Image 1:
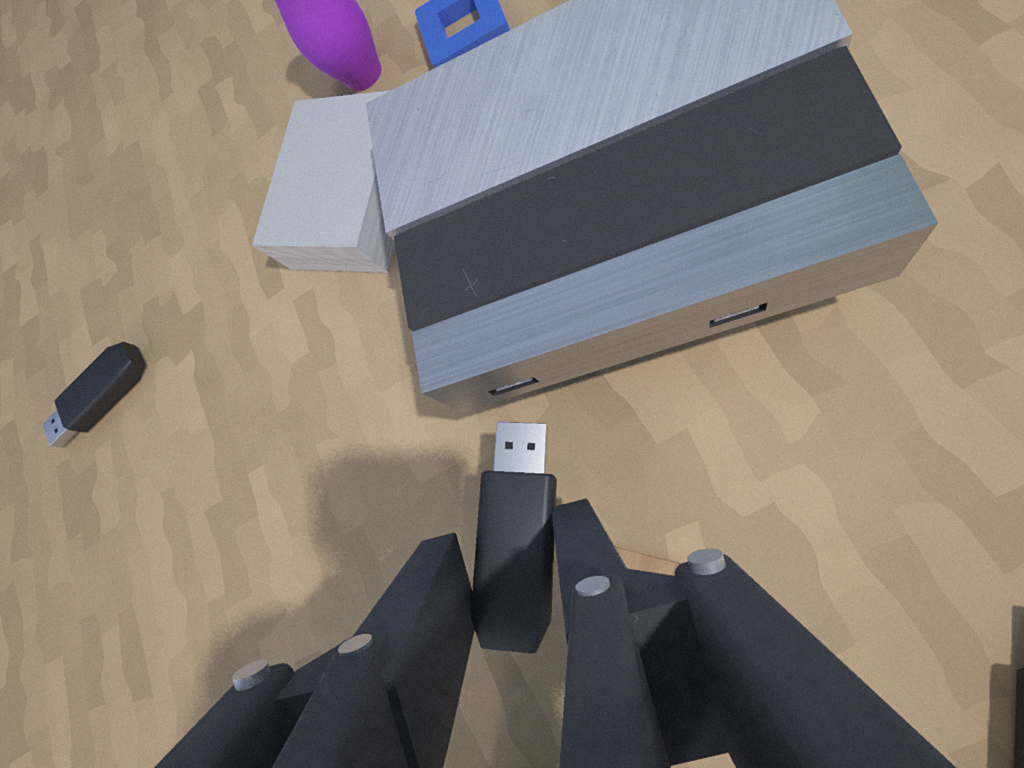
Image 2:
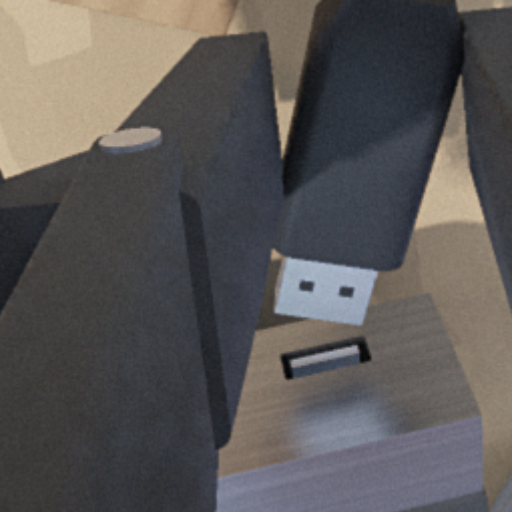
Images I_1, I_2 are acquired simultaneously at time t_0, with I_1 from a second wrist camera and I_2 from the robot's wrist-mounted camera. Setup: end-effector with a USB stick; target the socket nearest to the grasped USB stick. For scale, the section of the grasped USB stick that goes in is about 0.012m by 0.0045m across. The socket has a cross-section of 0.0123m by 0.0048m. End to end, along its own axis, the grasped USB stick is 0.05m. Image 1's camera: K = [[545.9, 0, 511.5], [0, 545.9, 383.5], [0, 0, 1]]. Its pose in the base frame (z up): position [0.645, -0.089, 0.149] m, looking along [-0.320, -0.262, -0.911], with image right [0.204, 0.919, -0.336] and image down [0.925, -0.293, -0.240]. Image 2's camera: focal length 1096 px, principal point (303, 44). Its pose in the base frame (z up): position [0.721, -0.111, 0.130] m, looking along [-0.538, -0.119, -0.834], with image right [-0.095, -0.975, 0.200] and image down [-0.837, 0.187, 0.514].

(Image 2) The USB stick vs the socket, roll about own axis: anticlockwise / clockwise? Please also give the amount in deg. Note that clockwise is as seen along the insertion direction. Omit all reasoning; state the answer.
Clockwise, 12 deg

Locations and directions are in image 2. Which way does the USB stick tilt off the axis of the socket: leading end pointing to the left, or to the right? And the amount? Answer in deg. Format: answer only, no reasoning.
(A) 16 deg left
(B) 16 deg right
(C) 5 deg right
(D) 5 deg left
A

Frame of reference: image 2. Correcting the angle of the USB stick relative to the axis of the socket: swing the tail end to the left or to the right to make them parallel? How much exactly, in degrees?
Left, 16 deg

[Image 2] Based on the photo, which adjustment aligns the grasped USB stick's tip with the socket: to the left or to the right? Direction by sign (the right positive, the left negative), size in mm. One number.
0.2

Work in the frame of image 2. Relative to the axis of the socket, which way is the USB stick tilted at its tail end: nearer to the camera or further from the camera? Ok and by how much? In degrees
Further, 1 deg

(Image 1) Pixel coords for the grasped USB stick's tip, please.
(522, 423)

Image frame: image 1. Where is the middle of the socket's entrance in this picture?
(513, 386)

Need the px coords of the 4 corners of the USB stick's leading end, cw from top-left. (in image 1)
(496, 421), (546, 423), (548, 426), (499, 424)

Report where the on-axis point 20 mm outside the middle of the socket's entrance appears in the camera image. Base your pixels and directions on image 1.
(531, 465)

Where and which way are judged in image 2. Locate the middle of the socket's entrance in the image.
(325, 357)

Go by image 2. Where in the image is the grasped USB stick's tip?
(318, 308)

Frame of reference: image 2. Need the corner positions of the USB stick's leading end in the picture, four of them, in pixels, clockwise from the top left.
(274, 290), (361, 302), (362, 326), (273, 314)

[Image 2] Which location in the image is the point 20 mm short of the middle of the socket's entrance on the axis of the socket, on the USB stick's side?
(312, 252)

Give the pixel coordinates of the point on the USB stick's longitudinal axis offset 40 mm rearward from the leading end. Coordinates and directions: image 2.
(382, 58)

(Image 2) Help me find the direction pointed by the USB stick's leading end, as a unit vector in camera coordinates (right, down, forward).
[-0.18, 0.85, 0.50]

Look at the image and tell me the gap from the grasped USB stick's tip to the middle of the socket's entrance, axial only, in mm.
9.7 mm

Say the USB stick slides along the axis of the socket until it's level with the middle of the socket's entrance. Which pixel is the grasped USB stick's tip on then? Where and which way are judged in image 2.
(324, 357)

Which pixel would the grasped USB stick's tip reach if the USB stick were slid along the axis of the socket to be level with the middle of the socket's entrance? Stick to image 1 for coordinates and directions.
(514, 386)
